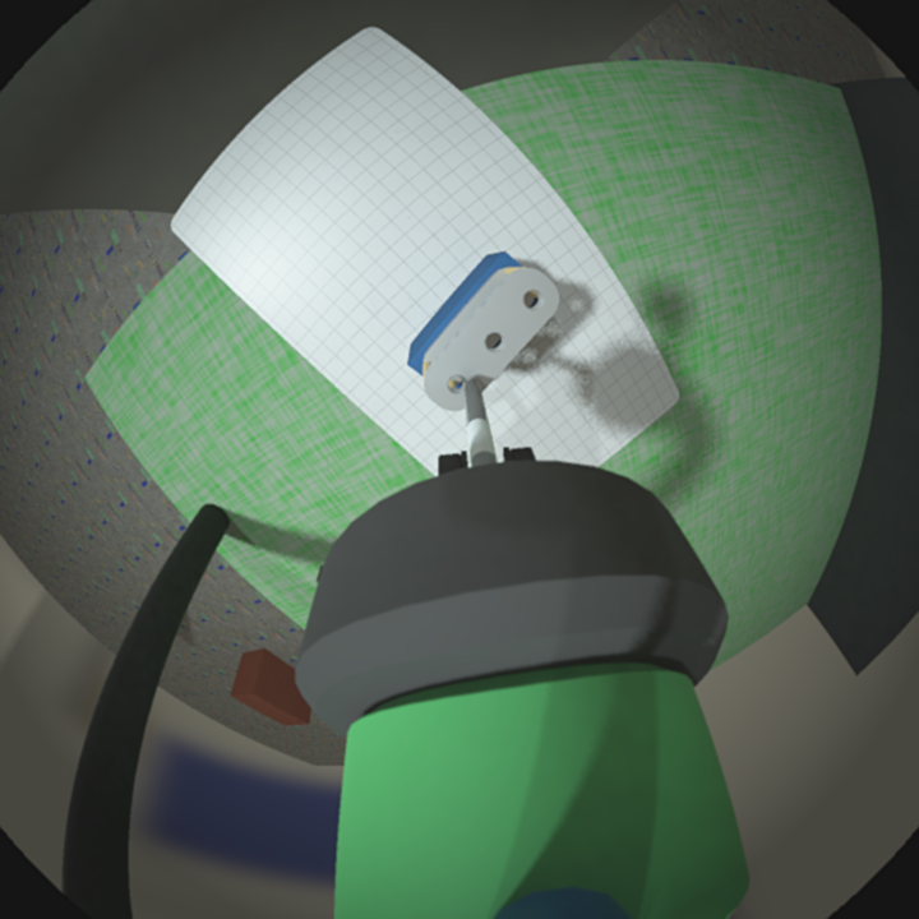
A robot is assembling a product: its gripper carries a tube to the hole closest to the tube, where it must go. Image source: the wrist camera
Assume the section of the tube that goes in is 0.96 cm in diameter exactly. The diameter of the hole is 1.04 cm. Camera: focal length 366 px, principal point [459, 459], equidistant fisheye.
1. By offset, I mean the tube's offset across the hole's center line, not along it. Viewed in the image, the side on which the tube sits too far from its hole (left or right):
Right

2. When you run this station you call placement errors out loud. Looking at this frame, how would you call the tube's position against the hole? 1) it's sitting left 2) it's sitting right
2

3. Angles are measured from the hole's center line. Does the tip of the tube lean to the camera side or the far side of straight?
It leans to the camera side, by 2°.

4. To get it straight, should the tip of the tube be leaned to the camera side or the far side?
Lean it 2° to the far side.

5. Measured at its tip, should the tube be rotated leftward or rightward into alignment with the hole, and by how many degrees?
Leftward, 4°
